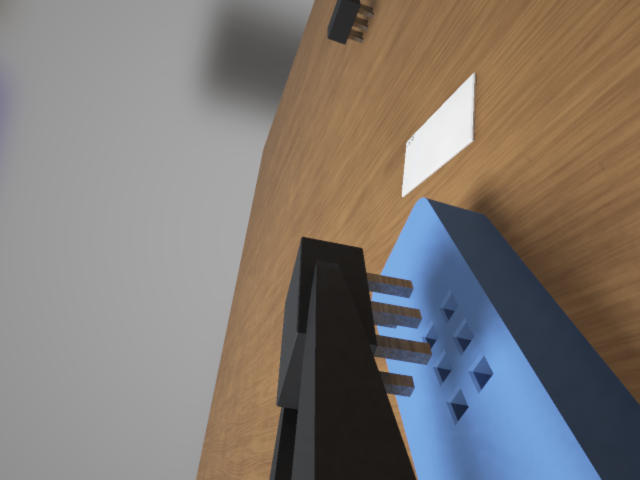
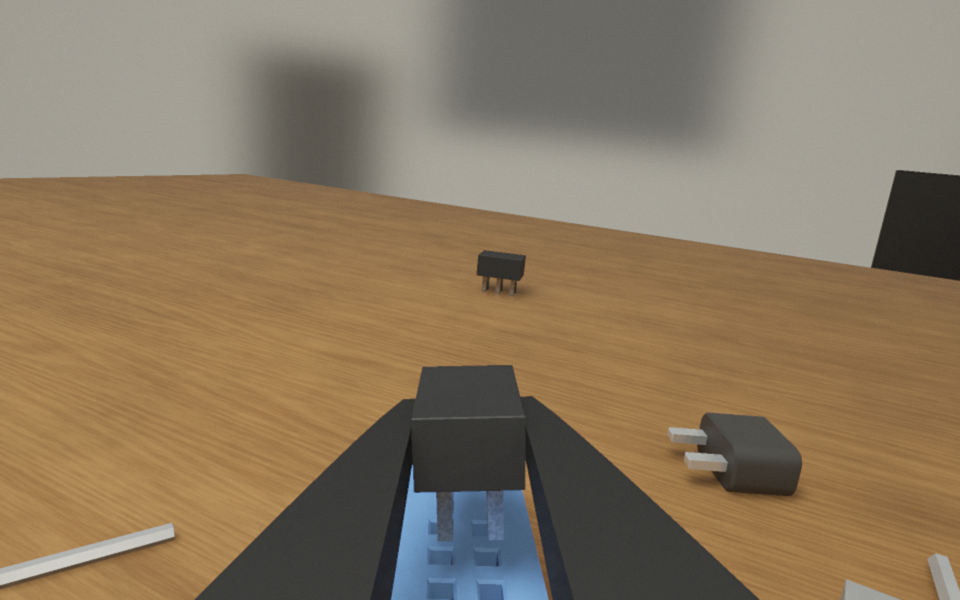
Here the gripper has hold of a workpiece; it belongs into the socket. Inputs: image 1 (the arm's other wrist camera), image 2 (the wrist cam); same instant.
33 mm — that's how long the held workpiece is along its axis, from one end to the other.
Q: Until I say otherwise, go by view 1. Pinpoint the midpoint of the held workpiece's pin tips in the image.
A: (410, 335)
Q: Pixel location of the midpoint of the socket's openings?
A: (452, 352)
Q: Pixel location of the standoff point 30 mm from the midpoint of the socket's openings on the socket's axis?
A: (348, 331)
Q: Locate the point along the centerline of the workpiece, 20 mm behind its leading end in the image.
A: (338, 323)
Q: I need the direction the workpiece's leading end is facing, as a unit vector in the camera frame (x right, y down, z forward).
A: [0.98, 0.19, 0.12]
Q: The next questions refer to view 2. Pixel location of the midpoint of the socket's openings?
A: (464, 556)
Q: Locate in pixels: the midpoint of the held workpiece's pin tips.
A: (470, 509)
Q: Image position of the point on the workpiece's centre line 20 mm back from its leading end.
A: (468, 437)
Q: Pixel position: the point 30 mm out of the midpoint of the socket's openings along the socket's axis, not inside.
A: (474, 451)
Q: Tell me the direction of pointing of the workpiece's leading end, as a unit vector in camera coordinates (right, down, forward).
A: [0.01, 0.98, 0.20]
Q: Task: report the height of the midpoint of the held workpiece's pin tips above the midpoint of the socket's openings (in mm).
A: 11.8
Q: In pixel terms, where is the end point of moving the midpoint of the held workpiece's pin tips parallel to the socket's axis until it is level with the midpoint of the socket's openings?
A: (466, 548)
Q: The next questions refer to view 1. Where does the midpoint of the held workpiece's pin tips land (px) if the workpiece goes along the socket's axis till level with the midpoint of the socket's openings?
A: (449, 343)
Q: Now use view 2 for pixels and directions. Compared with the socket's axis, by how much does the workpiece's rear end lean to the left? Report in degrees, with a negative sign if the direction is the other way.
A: 6
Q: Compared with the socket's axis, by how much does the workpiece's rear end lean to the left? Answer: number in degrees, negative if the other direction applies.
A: 6
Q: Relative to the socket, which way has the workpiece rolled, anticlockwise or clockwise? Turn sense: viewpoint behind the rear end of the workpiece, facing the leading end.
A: clockwise
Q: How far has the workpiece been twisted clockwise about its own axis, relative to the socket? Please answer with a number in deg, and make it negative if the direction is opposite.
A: 3
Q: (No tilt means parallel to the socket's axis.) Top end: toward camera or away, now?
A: away
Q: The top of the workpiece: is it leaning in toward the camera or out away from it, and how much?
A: Out away from the camera, 3 degrees
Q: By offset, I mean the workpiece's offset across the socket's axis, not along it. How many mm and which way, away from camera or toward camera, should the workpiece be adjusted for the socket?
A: 3.0 mm toward the camera.
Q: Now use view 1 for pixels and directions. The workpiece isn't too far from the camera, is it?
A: Yes, it is.
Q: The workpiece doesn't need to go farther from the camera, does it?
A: No, it doesn't.
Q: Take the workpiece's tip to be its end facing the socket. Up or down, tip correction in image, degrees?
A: Down 2°
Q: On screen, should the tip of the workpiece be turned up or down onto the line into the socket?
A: down
